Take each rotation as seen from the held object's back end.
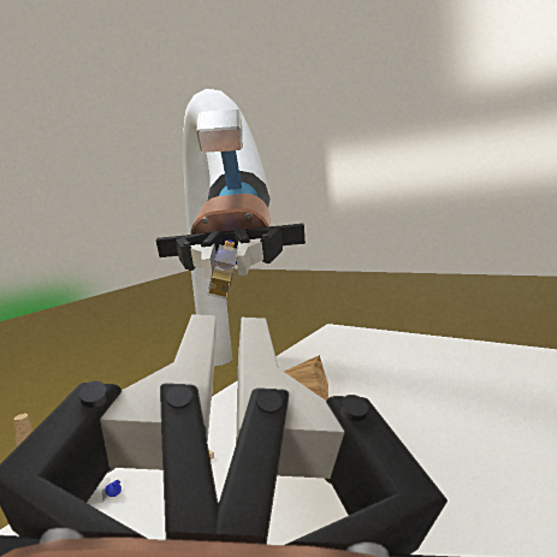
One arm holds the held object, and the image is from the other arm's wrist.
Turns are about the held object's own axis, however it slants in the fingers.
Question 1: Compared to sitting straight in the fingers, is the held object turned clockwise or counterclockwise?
Counterclockwise
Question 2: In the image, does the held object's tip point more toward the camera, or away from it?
Toward
